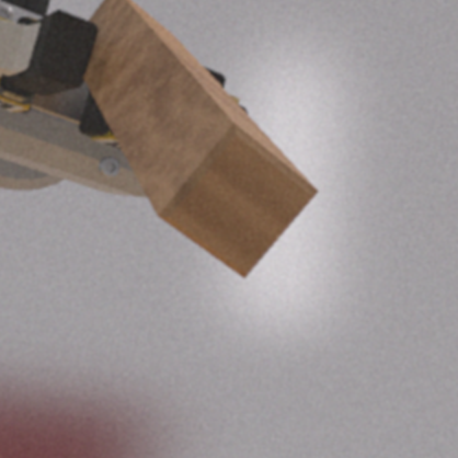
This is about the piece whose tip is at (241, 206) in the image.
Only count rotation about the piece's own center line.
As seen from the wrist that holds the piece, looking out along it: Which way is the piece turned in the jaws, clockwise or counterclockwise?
Counterclockwise

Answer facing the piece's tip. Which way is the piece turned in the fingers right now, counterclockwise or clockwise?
Clockwise
